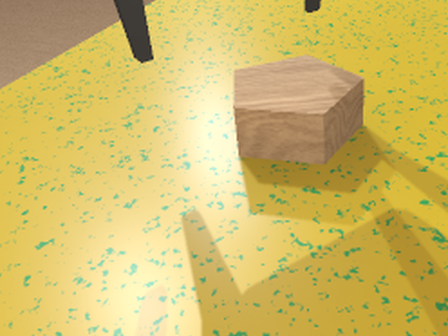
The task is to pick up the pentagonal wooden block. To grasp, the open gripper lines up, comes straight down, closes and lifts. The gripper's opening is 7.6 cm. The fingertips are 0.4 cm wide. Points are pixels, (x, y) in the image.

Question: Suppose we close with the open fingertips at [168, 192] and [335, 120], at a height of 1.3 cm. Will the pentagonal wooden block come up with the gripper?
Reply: No.
